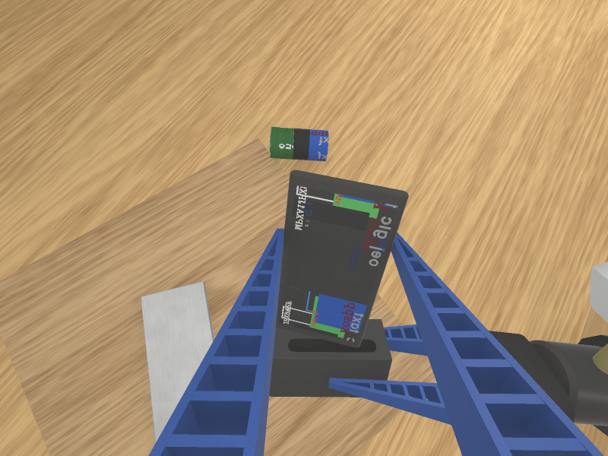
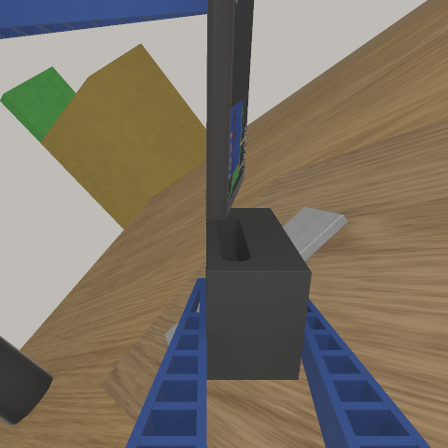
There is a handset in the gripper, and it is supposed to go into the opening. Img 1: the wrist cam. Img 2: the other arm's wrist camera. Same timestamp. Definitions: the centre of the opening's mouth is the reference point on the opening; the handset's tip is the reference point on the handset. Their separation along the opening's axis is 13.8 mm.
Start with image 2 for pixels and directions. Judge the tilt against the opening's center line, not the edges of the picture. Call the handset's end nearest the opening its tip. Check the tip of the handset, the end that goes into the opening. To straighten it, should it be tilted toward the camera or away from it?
Toward the camera

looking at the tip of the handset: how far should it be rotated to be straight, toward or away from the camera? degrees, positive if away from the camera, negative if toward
-6°

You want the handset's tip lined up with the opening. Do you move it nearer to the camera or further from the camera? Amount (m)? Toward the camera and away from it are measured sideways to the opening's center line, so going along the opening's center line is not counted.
0.011 m nearer

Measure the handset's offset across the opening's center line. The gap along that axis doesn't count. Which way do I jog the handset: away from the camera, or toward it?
toward

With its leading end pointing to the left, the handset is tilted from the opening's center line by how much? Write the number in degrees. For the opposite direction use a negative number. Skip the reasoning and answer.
1

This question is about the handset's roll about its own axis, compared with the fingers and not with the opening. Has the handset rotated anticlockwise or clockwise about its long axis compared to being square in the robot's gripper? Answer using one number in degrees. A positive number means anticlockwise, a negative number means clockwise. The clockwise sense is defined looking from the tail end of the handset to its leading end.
-12

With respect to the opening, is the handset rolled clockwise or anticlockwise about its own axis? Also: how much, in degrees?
12 degrees clockwise
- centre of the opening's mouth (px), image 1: (332, 345)
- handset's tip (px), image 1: (316, 333)
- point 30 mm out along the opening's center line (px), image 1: (334, 313)
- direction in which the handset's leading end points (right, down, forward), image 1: [-0.12, 0.85, 0.52]
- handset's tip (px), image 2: (227, 196)
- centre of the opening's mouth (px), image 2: (231, 234)
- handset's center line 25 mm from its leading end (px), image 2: (229, 133)
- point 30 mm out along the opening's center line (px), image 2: (233, 159)
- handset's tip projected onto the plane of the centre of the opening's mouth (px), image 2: (226, 227)
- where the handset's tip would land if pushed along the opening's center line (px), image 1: (316, 347)

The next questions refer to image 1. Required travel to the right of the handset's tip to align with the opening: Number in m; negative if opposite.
0.010

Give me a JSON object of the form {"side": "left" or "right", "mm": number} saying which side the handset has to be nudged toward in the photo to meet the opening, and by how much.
{"side": "right", "mm": 10}

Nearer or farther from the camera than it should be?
nearer
